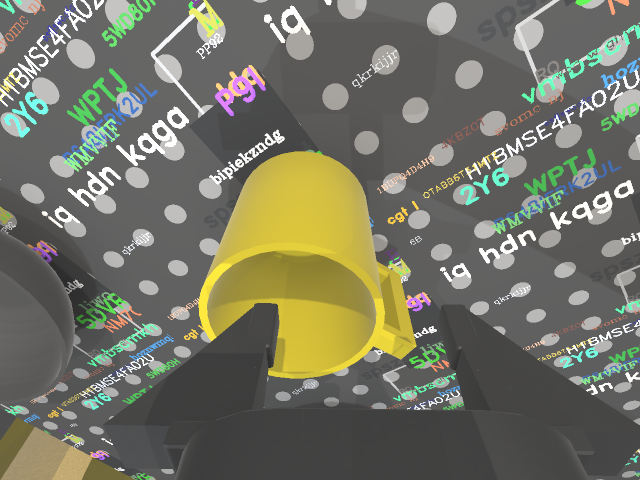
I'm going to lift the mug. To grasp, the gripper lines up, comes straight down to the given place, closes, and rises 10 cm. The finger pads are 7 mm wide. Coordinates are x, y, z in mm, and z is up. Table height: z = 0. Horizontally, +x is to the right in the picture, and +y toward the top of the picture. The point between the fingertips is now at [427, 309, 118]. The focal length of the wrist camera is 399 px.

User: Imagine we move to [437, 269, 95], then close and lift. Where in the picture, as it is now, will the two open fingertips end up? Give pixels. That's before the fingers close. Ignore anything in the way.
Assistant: [312, 343] and [433, 344]

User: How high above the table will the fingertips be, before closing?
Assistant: 95 mm

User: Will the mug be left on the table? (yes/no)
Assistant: yes

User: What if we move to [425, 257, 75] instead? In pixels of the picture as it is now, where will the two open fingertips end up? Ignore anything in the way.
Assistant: [289, 329] and [395, 329]

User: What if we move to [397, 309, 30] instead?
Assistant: [238, 189] and [338, 189]

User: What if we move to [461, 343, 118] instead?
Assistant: [395, 223] and [585, 223]

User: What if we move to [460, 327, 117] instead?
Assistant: [386, 266] and [560, 267]
